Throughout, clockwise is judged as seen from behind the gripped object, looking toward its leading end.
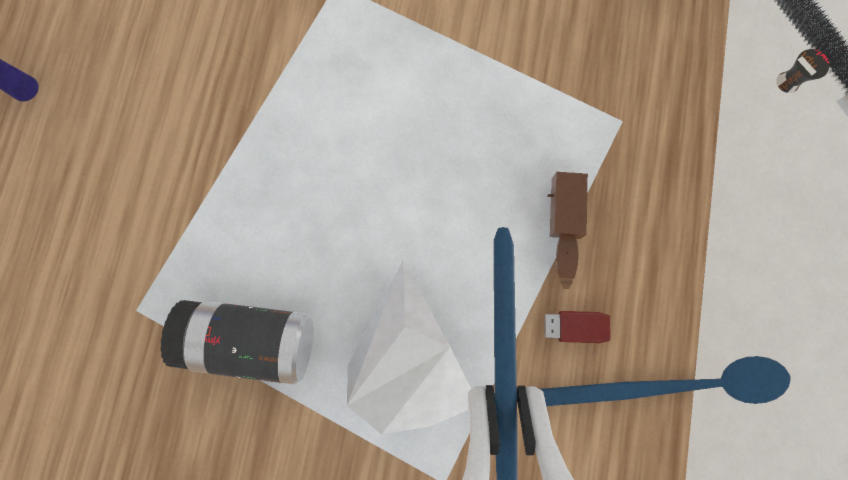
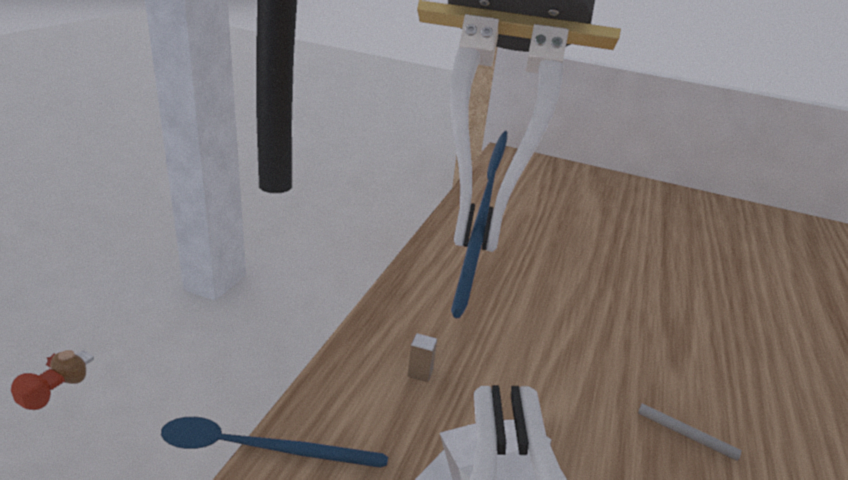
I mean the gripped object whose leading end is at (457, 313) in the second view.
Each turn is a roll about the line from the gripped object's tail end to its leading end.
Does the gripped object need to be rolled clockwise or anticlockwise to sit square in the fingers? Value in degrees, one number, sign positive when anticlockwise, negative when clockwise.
-13
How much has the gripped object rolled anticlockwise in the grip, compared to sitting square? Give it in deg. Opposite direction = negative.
13
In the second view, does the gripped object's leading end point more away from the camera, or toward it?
Toward
